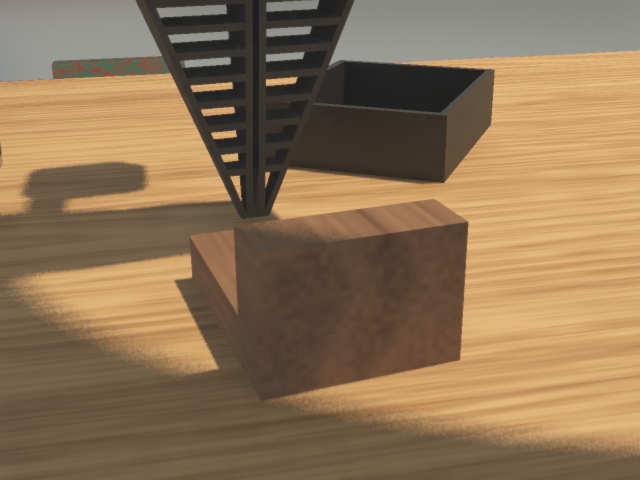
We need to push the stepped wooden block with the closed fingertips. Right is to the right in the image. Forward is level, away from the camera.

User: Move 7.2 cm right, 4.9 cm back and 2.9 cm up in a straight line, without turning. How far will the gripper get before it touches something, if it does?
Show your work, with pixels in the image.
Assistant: Path of the gripper's tip: (253, 215) to (463, 181)
Height above the table: 0.4 cm to 3.3 cm
Nothing is in the way.
Answer: All the way
